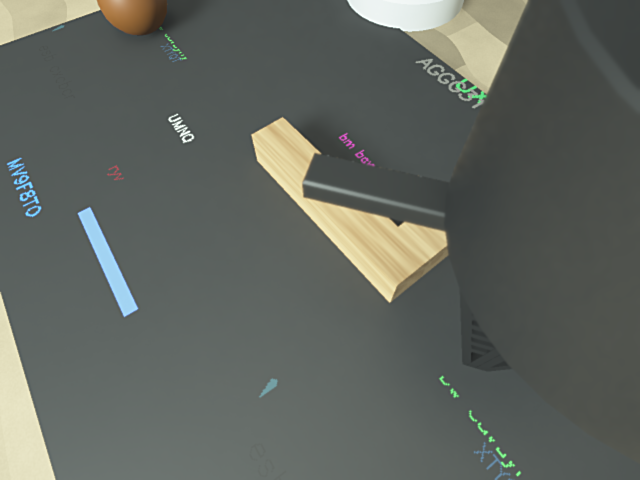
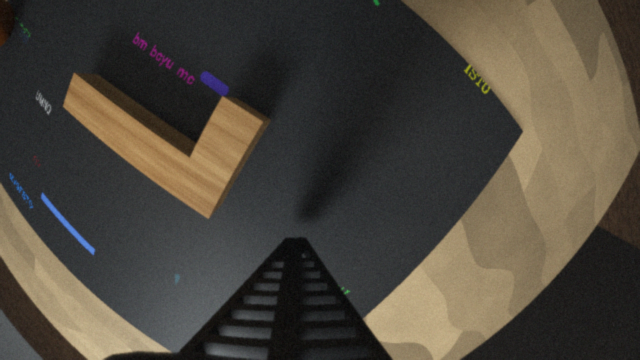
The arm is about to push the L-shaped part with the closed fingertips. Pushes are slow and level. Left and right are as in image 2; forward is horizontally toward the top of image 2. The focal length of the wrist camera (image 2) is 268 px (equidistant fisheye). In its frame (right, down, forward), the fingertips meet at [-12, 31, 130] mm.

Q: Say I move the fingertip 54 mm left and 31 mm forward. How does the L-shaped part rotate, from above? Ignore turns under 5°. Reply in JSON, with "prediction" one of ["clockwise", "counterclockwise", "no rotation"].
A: {"prediction": "clockwise"}
